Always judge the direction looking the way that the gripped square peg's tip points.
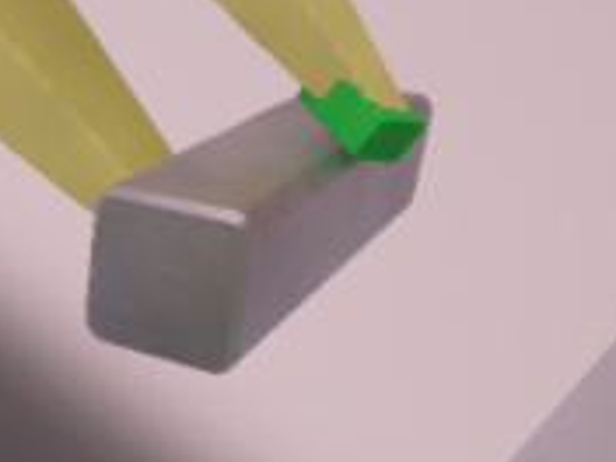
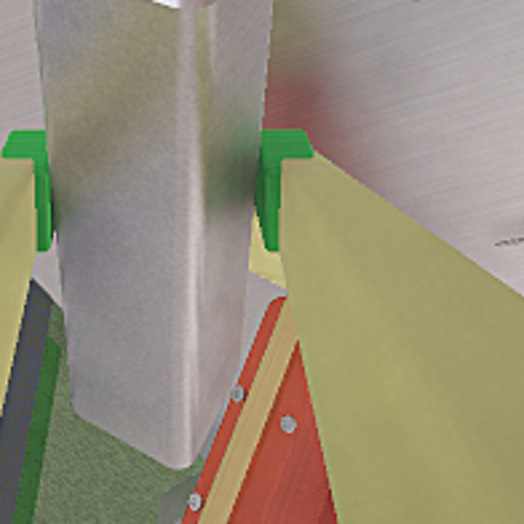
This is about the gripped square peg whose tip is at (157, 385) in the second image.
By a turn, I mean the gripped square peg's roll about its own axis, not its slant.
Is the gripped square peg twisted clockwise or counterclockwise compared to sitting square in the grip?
clockwise
